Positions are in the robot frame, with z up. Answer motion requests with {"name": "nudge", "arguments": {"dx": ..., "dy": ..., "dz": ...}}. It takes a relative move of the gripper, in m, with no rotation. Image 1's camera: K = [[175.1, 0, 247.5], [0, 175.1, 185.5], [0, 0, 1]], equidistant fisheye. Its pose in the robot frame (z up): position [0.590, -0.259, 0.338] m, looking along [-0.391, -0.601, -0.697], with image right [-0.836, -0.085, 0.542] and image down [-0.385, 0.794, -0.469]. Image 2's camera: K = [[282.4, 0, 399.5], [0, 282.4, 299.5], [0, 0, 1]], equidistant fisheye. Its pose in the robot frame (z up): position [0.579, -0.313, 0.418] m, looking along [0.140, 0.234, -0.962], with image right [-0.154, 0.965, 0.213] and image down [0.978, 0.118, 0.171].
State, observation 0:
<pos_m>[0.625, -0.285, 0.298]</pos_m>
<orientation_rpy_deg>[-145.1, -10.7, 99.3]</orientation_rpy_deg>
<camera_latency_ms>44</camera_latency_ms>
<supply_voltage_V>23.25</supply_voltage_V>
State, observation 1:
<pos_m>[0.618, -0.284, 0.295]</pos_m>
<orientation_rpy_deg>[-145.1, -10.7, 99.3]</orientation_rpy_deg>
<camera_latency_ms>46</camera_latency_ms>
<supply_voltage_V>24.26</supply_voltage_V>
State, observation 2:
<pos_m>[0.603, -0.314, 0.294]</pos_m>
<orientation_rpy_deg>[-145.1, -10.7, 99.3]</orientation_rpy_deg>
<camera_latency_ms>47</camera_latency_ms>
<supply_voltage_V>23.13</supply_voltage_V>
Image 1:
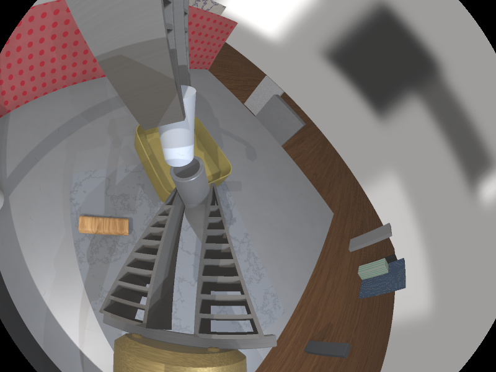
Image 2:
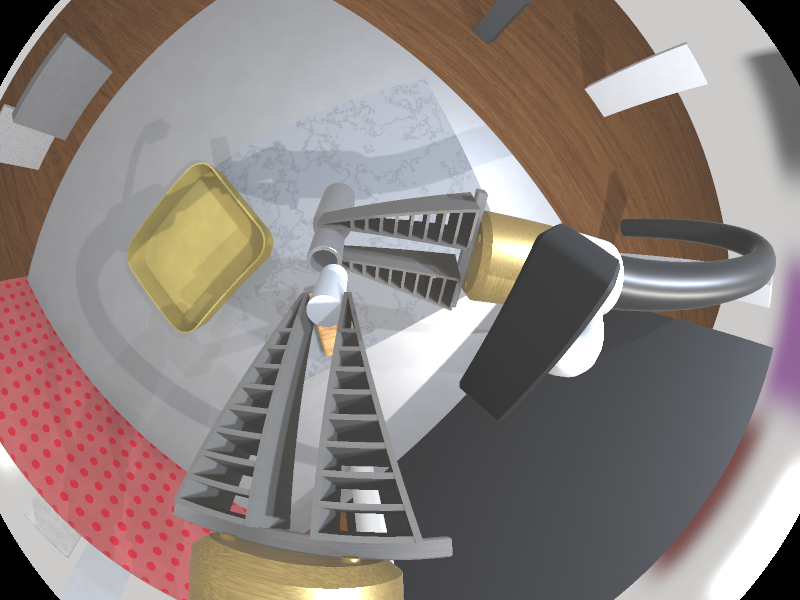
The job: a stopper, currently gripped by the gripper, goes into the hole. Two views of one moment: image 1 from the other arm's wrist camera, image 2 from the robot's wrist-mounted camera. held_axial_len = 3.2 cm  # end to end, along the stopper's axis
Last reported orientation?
[-145.1, -10.7, 99.3]
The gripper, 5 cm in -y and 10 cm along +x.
{"name": "nudge", "arguments": {"dx": 0.100, "dy": -0.050, "dz": 0.000}}
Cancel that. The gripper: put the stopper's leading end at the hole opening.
{"name": "nudge", "arguments": {"dx": -0.006, "dy": -0.007, "dz": -0.014}}
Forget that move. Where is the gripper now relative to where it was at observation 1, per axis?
[-0.015, -0.030, -0.001]
